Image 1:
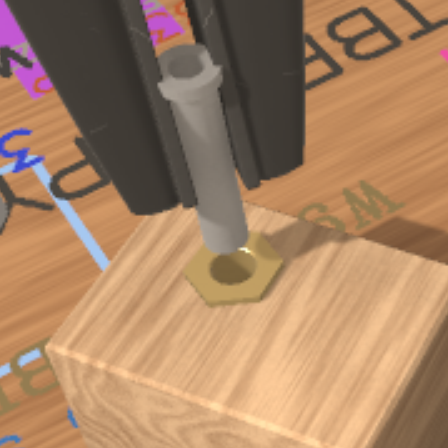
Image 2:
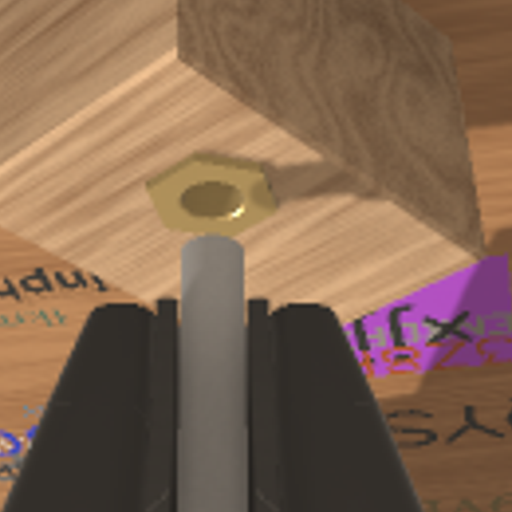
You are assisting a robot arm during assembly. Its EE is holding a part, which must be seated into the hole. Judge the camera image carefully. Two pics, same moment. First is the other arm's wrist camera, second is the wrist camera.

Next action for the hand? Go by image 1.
It's lined up and straight, so slide it straight in.
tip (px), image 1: [226, 236]
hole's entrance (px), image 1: [233, 265]
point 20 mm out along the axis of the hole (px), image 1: [211, 174]
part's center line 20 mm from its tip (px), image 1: [203, 141]
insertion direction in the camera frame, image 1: [0.05, 0.65, 0.76]
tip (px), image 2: [212, 252]
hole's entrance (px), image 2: [212, 201]
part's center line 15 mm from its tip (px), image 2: [212, 378]
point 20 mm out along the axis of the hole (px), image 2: [212, 362]
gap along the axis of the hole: 6.7 mm
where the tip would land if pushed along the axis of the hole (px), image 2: [212, 201]
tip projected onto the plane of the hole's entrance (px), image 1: [233, 266]

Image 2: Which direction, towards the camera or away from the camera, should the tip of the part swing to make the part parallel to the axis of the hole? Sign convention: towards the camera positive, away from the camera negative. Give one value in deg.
0
